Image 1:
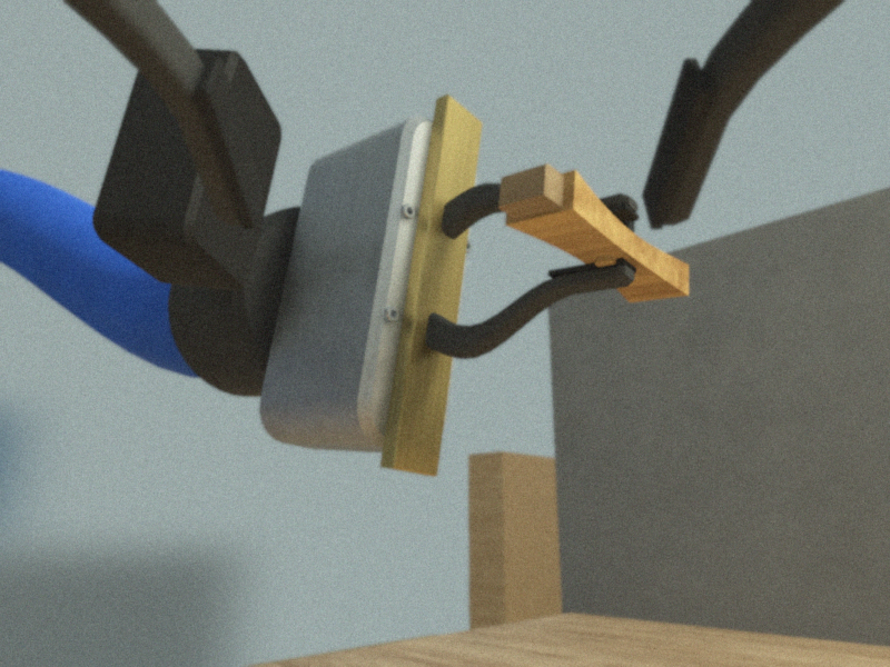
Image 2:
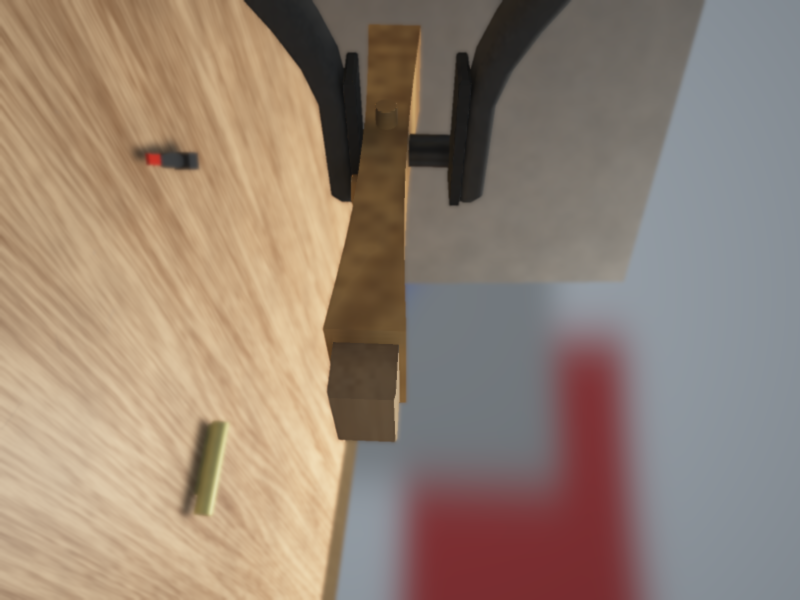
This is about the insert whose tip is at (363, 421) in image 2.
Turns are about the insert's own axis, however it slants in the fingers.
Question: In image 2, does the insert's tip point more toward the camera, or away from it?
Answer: Toward
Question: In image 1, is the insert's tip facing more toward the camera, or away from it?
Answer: Toward
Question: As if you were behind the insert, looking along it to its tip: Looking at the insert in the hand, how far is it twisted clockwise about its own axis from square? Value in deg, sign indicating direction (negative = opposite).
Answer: 0
